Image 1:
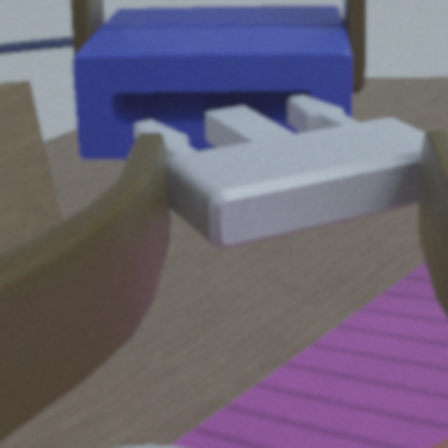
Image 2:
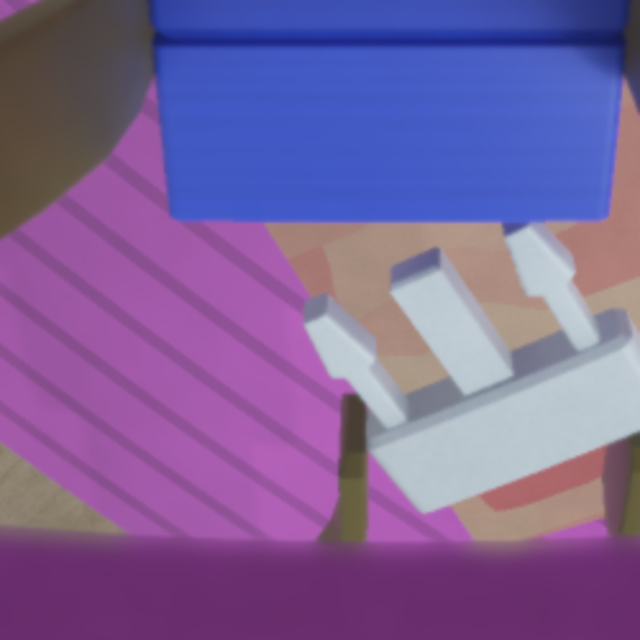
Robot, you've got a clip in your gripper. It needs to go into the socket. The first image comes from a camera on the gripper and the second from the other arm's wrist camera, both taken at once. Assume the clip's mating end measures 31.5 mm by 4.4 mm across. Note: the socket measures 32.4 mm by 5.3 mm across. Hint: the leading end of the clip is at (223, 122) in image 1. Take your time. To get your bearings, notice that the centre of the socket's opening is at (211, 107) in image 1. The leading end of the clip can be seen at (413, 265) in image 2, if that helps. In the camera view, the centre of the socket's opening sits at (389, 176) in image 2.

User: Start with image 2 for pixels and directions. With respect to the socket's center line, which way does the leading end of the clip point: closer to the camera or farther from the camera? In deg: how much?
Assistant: 1° closer
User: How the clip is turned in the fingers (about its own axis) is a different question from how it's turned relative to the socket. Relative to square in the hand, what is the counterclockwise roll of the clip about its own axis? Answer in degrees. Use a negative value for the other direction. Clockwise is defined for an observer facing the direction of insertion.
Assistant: 0
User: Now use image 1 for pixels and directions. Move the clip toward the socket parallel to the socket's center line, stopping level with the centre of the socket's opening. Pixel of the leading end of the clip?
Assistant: (228, 101)
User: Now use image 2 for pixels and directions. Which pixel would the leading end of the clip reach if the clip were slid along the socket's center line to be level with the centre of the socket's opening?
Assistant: (414, 181)
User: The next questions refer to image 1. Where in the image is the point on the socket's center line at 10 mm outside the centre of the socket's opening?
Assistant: (206, 125)
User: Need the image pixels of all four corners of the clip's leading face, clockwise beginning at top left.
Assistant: (134, 123), (305, 95), (305, 122), (135, 152)
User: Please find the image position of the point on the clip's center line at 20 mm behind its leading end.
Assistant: (288, 161)
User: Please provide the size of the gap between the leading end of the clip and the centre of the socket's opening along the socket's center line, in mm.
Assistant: 11.3
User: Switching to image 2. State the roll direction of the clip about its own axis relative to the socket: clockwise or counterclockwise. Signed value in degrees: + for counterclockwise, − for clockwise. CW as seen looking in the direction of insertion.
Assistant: 0
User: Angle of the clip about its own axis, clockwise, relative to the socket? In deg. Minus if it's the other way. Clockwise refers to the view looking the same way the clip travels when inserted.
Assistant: 0
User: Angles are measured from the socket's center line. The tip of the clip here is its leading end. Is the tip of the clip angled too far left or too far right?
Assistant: Too far left
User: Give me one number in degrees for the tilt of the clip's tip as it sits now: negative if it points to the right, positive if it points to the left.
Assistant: +29°
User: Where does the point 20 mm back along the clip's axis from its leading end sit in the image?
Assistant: (493, 380)
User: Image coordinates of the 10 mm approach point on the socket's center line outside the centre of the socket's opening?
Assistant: (389, 252)
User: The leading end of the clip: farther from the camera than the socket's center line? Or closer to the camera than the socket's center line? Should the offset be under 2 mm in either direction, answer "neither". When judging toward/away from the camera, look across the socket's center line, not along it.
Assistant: neither
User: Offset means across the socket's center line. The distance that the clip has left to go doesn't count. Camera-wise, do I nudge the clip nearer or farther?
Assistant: farther
